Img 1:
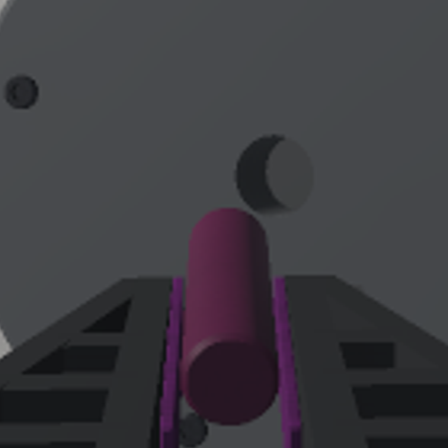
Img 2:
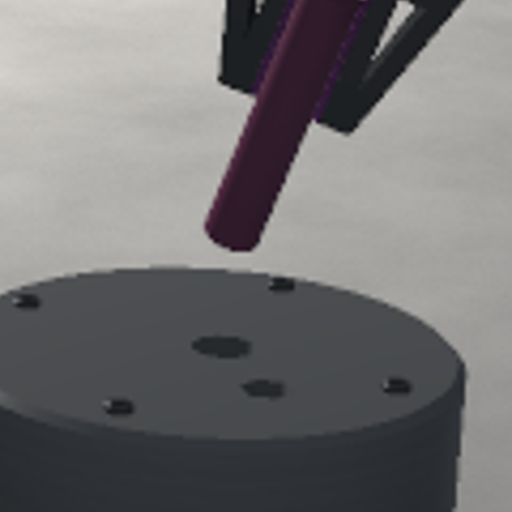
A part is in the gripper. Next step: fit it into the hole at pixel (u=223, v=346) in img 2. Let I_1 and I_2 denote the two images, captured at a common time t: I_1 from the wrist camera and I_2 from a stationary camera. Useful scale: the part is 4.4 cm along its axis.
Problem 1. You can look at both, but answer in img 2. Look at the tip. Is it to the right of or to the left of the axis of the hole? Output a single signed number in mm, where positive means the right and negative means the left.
0.0
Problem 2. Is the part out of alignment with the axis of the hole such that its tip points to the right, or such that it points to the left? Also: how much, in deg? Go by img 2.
17 degrees left
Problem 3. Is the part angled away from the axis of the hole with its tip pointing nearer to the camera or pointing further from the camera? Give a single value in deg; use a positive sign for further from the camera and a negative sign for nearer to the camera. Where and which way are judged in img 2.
+14
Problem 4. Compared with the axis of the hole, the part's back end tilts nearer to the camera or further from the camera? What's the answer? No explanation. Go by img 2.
Nearer
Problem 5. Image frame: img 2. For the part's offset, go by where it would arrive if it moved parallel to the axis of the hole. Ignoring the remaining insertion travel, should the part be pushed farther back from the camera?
Yes.
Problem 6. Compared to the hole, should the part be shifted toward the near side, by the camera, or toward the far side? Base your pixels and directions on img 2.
Toward the far side, 6.8 mm.
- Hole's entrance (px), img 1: (274, 176)
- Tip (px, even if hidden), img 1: (228, 244)
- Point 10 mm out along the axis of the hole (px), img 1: (249, 179)
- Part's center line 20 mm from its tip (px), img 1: (229, 298)
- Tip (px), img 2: (229, 237)
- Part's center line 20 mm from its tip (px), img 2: (275, 128)
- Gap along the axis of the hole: 20.0 mm
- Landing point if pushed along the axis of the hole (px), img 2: (222, 361)
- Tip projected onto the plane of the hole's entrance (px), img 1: (280, 231)
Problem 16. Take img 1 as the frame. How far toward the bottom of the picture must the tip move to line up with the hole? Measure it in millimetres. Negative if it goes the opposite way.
-6.7
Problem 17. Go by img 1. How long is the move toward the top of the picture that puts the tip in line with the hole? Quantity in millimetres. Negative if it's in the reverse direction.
+6.7
